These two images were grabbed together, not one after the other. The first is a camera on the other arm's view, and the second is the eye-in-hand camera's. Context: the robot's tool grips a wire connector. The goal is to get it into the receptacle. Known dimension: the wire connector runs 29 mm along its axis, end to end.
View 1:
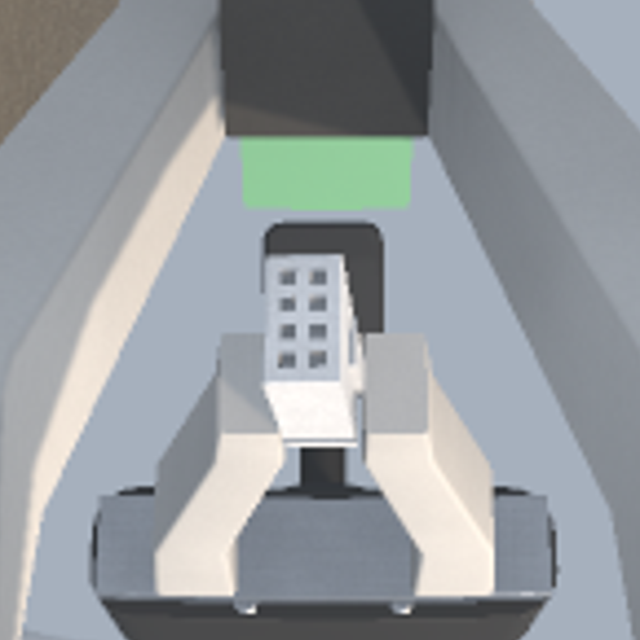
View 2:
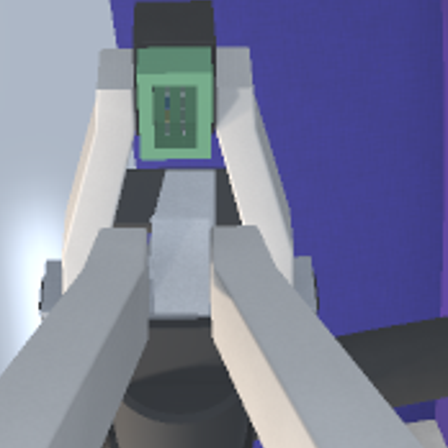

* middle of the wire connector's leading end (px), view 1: (302, 317)
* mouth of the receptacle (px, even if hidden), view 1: (326, 128)
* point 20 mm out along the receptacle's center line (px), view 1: (326, 238)
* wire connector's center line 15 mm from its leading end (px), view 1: (312, 353)
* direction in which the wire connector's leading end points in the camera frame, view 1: [-0.08, -0.57, -0.82]
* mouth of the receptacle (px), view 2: (175, 117)
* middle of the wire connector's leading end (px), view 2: (190, 210)
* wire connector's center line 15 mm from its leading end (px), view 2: (186, 237)
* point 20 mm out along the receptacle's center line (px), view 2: (175, 165)
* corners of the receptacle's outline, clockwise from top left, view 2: (152, 86), (197, 85), (197, 147), (154, 148)
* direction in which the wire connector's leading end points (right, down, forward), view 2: [0.09, -0.43, 0.90]
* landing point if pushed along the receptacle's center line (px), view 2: (188, 116)
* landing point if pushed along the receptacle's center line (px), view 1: (299, 126)

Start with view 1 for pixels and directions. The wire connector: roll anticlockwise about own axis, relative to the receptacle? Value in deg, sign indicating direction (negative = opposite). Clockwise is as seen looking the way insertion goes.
1

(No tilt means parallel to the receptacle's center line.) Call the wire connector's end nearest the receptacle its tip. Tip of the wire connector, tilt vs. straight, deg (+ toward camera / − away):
19°

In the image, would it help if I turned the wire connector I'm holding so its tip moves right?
Yes

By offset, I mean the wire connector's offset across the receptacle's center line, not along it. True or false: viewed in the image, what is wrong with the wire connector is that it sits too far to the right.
False

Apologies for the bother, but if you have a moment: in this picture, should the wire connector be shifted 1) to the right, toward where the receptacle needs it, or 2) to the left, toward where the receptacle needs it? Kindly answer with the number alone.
1
